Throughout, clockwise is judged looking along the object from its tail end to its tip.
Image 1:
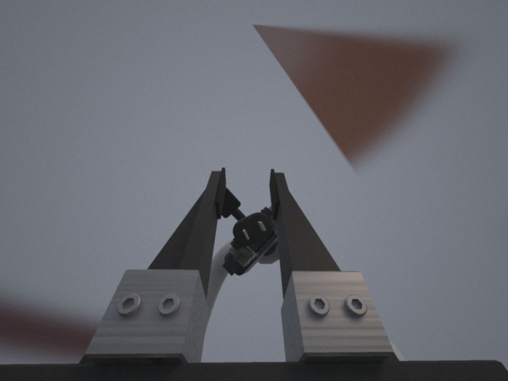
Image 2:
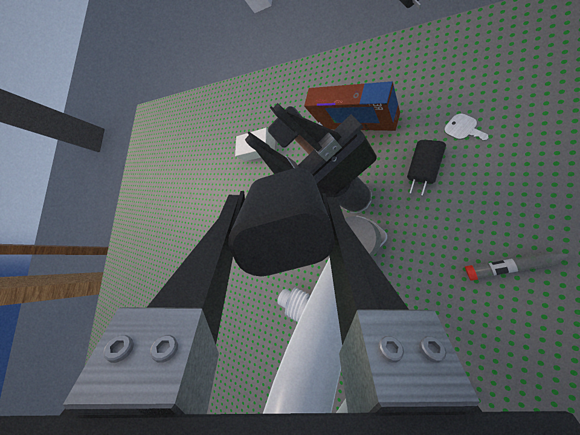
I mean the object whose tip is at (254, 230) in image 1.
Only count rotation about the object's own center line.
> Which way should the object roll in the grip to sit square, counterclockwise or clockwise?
clockwise

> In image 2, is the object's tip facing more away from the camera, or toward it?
away

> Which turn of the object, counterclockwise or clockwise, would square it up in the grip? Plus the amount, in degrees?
19 deg clockwise
